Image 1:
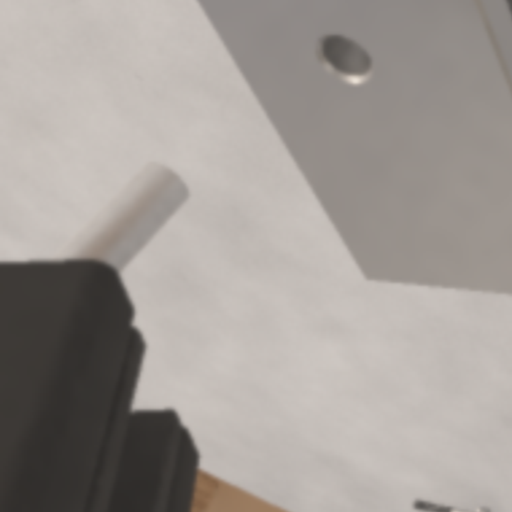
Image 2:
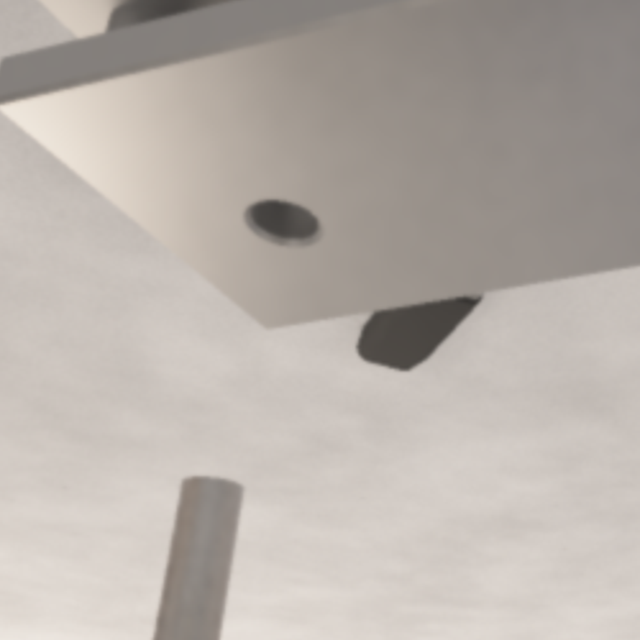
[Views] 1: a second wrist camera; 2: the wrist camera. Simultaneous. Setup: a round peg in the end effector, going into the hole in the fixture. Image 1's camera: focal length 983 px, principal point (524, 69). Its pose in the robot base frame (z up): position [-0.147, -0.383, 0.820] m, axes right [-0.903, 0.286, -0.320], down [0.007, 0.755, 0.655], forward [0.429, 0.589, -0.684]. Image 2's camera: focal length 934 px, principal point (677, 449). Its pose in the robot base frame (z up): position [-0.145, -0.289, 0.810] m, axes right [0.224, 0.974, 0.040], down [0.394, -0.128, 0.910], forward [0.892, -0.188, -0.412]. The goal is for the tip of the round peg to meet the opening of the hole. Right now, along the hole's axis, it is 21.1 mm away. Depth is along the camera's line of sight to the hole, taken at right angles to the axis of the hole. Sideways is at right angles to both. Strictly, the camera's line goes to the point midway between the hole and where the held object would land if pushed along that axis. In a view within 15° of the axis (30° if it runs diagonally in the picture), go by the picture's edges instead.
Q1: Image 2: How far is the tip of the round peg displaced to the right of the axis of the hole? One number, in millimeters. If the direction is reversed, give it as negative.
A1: -1.9
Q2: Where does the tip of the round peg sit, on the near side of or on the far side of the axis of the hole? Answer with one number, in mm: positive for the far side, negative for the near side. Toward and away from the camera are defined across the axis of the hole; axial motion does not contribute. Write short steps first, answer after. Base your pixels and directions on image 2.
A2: Image 2: tip at (213, 484), hole at (284, 224)
Image 1: tip at (166, 181), hole at (344, 59)
Let g be the gap along the axis, d the offset away from image 2's camera, and s the offset to the right in image 2
s ≈ -1.9 mm
In image 2 it looks 20.5 mm out along the axis: 0.81 g + 0.58 d + 0.01 s = 20.5
In image 1 it looks -6.1 mm across the axis (right is positive): -0.99 d + 0.15 s = -6.1
Solving: g = 21.1 mm, d = 5.9 mm
Answer: +5.9
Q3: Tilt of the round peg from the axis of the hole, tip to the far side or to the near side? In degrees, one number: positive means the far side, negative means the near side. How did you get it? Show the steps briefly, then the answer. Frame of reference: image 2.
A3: Tip at (213, 484)
10 mm back along its center line: (191, 615)
If it were straight, that would be at (190, 612)
The difference has a component of 3.3 px to the far side
At about 3.35 px/mm, that's 3.3 / 3.35 = 1.0 mm
Its tail end leans asin(1.0 / 10) = 6° that way, so its tip points to the near side
Answer: -6
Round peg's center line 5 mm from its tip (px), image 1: (123, 227)
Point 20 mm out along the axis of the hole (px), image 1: (235, 217)
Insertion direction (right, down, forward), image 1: [0.32, -0.66, 0.68]
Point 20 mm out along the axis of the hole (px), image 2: (248, 446)
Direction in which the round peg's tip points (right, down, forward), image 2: [0.00, -0.94, 0.33]
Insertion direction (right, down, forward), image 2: [-0.04, -0.91, 0.41]
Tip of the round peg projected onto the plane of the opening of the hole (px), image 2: (253, 258)
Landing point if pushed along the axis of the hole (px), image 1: (293, 17)
